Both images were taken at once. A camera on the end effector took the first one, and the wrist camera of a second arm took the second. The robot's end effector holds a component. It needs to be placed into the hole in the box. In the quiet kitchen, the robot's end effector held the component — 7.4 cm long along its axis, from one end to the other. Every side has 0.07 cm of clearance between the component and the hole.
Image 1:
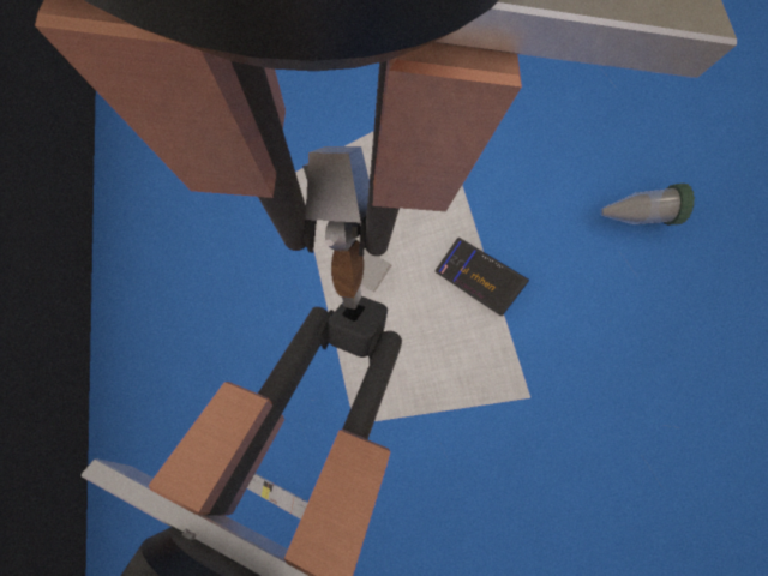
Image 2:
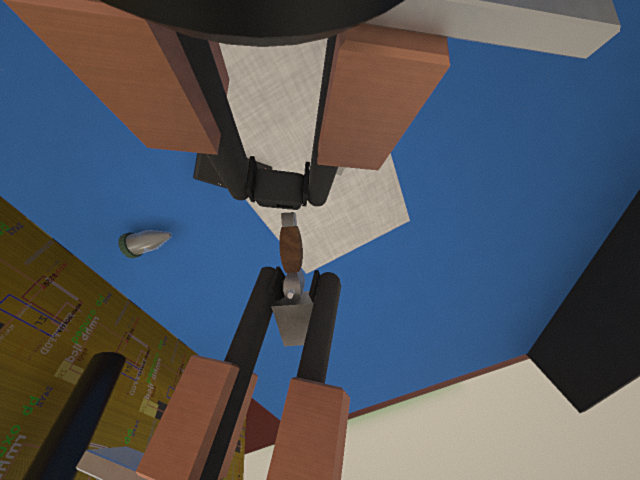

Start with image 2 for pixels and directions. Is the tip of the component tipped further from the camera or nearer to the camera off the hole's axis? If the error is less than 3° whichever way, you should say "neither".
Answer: neither

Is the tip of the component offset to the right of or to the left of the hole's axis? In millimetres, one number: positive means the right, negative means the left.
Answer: 2.6

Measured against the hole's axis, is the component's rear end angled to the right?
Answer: Yes

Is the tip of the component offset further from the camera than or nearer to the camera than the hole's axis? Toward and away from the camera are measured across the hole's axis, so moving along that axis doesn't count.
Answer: Further

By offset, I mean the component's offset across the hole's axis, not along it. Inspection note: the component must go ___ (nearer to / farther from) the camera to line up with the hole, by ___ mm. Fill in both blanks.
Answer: Nearer to, 3.1 mm
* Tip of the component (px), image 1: [352, 301]
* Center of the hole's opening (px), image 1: [353, 311]
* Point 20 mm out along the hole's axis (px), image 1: [355, 281]
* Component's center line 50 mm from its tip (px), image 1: [342, 210]
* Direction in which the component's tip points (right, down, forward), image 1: [0.02, 0.83, 0.55]
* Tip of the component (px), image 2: [288, 213]
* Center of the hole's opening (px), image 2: [284, 206]
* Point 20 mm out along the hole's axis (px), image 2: [281, 241]
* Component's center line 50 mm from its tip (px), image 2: [296, 297]
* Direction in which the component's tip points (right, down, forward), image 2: [-0.08, -1.00, -0.05]
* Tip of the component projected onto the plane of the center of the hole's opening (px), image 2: [289, 207]
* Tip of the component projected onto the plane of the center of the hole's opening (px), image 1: [351, 306]

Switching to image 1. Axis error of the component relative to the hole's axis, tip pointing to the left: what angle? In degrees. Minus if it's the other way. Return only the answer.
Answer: -8

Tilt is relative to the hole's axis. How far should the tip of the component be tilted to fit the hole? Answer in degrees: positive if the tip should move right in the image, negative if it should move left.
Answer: -8°
